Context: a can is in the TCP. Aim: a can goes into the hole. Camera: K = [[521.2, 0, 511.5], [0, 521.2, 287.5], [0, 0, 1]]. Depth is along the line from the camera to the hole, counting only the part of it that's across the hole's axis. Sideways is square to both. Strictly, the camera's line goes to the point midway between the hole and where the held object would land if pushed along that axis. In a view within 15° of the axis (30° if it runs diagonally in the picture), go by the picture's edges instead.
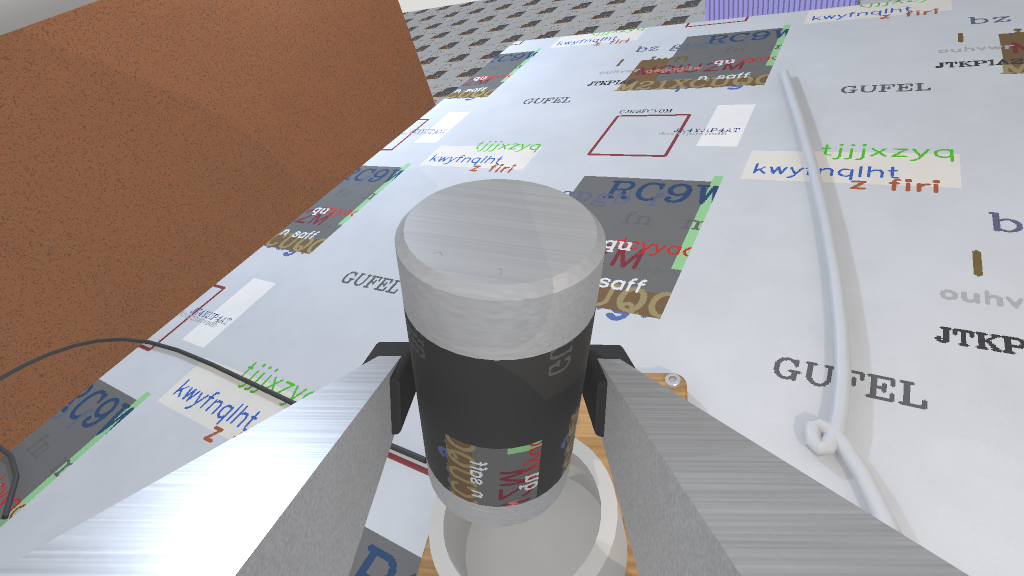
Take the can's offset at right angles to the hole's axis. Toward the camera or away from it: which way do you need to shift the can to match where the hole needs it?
Toward
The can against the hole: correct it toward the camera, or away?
toward the camera
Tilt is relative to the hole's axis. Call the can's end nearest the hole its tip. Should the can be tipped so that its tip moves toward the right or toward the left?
Its tip should move toward the right.
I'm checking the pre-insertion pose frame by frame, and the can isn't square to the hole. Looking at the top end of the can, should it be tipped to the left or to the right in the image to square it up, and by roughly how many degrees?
To the left, about 15°
